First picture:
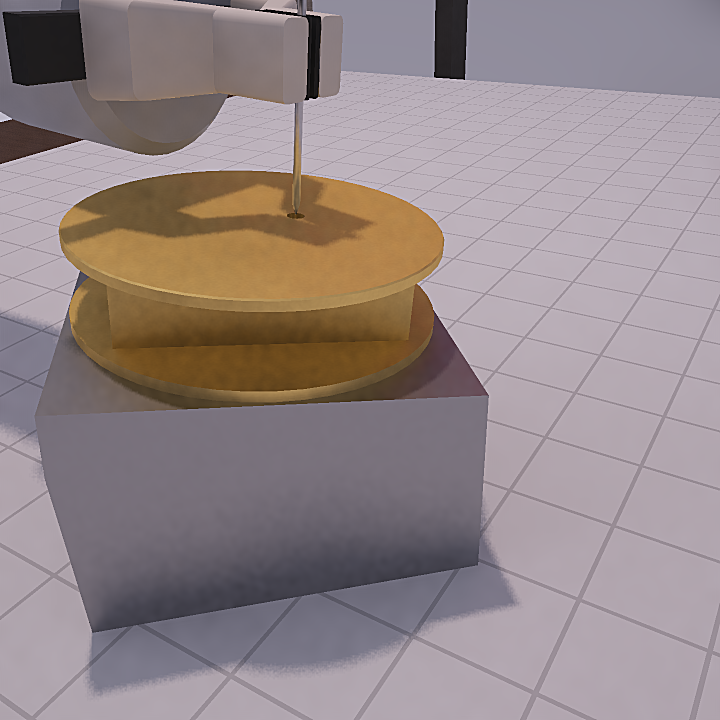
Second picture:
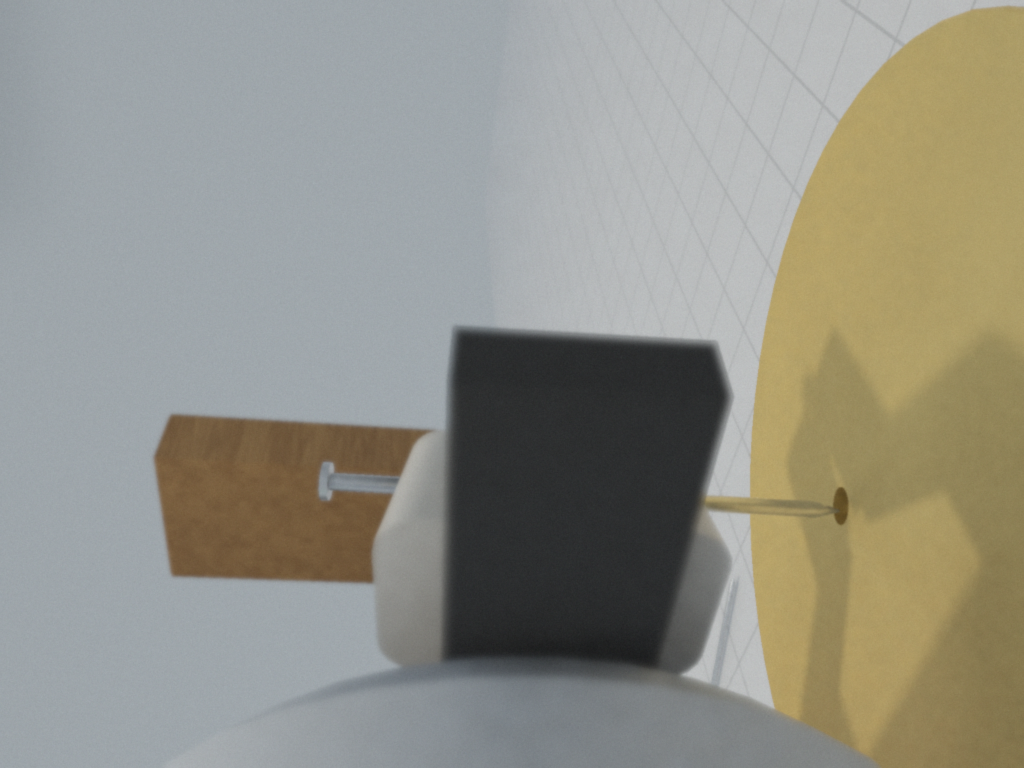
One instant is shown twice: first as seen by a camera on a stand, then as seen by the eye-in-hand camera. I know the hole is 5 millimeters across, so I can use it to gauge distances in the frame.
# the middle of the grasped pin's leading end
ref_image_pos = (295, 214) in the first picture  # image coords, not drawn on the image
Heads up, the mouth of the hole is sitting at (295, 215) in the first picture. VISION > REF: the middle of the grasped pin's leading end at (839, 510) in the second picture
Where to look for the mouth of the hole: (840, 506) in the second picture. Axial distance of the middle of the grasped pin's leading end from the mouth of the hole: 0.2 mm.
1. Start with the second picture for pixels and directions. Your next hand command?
It's lined up and straight, so slide it straight in.
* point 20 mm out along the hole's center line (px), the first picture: (298, 142)
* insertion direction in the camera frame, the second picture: [1.00, 0.06, 0.04]
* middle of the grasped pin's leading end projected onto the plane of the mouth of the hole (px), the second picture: (840, 511)
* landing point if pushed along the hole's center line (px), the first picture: (295, 215)
